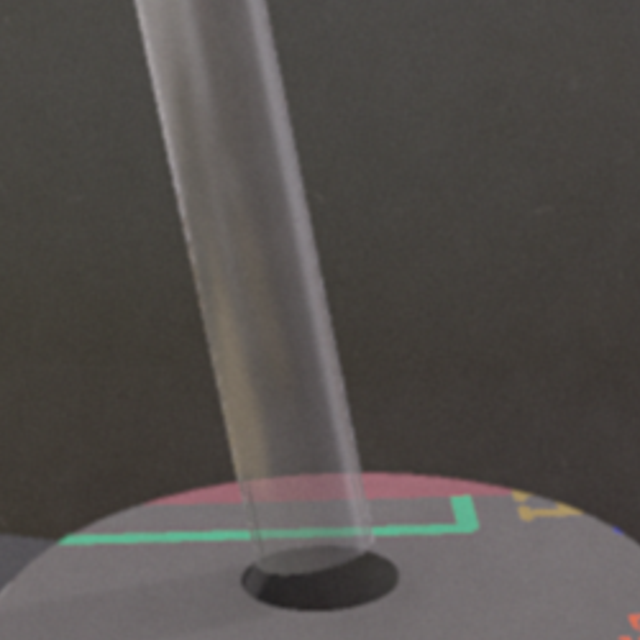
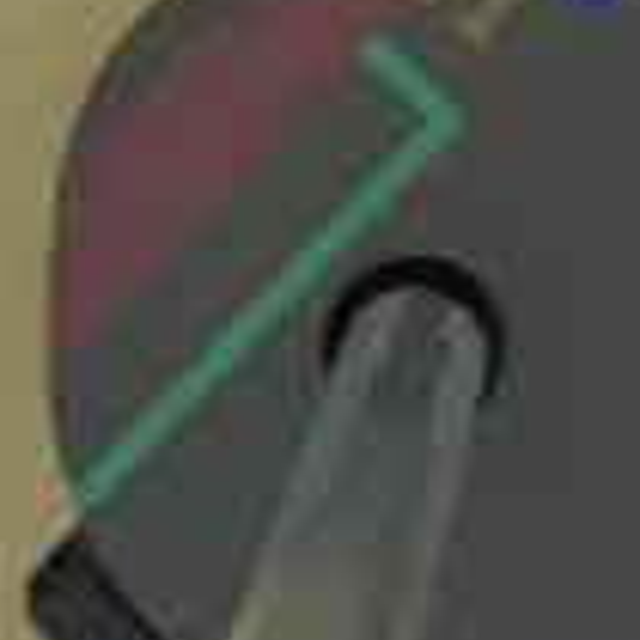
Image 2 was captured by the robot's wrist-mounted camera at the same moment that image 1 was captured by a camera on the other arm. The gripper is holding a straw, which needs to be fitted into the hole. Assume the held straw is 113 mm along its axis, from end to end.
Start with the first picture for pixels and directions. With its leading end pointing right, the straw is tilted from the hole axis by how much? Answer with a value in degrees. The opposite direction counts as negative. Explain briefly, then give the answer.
Leading end at (315, 550)
30 mm back along its center line: (223, 110)
If it were straight, that would be at (303, 104)
The difference has a component of 81.2 px left
At about 15.63 px/mm, that's 81.2 / 15.63 = 5.2 mm
Its tail end leans asin(5.2 / 30) = 10° that way, so its leading end points right
Final answer: 10
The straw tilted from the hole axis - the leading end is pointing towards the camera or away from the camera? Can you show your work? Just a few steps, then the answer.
If it were straight, the straw would be seen about 67° from end-on
It's seen about 72° from end-on
Its tail end leans 72 - 67 = 5° away from the camera, so its leading end points towards the camera
Final answer: towards
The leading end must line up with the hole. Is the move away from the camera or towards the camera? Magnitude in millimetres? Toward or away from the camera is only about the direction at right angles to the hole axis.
0.0 mm
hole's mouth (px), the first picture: (320, 576)
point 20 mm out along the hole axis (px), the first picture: (313, 287)
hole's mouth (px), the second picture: (414, 347)
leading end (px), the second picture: (414, 358)
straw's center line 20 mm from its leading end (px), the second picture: (381, 464)
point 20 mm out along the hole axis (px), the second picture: (452, 425)
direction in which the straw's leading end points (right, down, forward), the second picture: [0.18, -0.13, 0.98]
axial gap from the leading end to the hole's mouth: 1.9 mm
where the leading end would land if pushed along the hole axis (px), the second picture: (411, 351)
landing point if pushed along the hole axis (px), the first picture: (315, 577)
